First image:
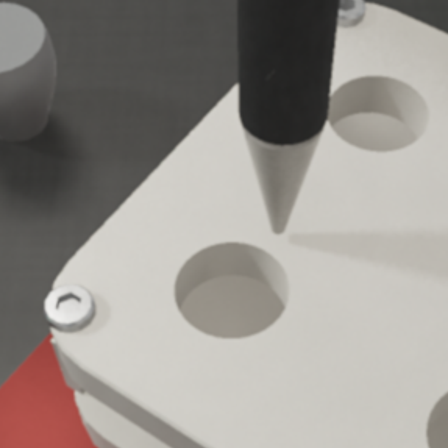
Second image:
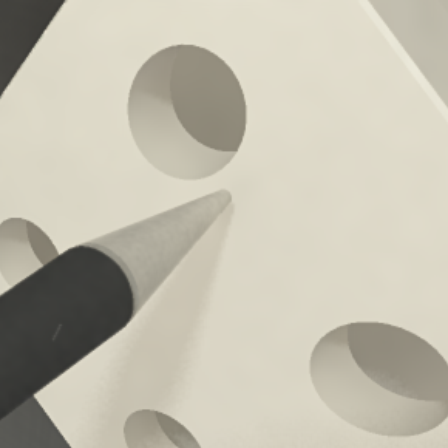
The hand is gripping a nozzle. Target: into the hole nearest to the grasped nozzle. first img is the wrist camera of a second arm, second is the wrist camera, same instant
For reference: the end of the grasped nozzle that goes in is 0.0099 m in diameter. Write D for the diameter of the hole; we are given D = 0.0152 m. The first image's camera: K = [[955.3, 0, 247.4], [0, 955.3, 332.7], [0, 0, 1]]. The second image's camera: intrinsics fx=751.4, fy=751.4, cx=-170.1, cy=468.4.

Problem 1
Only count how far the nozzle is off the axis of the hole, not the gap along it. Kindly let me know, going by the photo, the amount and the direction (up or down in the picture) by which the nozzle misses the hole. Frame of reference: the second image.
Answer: Down, 10 mm
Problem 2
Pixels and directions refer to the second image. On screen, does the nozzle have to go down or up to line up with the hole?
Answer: Up
